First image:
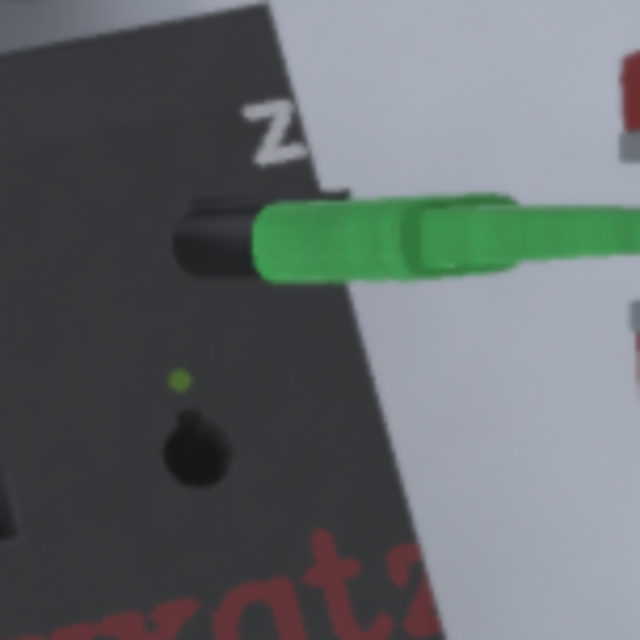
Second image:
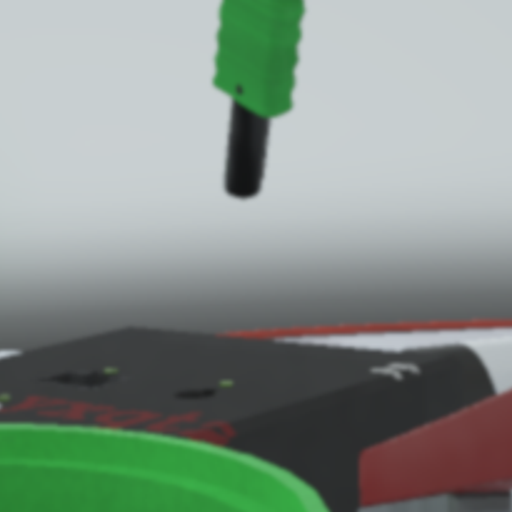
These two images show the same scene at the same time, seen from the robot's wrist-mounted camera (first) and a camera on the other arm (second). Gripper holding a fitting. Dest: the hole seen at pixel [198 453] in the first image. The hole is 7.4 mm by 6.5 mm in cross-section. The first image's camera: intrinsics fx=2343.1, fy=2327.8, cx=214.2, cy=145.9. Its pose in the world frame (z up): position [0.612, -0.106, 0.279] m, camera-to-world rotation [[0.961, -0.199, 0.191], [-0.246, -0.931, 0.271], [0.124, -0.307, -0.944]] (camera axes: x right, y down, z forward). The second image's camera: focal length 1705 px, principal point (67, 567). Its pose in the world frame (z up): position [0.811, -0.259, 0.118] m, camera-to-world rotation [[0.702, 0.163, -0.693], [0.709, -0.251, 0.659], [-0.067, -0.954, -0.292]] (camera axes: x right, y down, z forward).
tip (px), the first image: (199, 243)
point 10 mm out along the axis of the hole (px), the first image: (211, 432)
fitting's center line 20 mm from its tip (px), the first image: (355, 239)
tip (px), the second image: (242, 187)
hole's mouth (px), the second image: (195, 394)
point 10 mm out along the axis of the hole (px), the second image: (192, 326)
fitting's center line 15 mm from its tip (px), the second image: (251, 98)
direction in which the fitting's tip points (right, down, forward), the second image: [-0.01, 0.66, 0.75]
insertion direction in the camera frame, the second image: [0.07, 0.95, 0.29]
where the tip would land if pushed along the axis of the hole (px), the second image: (249, 379)
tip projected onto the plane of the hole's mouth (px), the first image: (164, 324)

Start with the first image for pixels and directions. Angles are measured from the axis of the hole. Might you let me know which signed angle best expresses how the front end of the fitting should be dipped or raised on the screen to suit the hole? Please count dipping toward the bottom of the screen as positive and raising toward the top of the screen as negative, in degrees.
+12°

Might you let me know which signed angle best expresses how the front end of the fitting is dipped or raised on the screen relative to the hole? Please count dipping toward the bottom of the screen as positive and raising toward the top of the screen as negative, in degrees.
-12°

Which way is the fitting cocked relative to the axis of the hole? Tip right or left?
left

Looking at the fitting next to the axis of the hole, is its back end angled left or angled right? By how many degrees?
29° right

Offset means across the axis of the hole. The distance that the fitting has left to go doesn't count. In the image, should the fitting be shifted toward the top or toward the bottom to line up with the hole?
Toward the bottom
